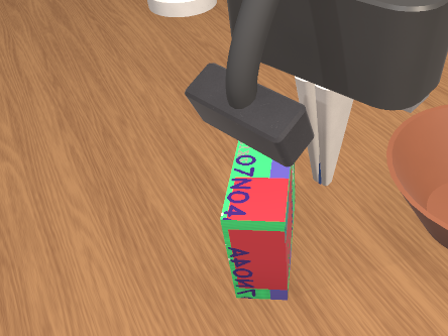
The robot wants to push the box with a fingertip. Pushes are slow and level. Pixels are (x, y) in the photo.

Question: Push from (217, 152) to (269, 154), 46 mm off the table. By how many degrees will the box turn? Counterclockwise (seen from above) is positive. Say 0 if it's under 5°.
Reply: -23
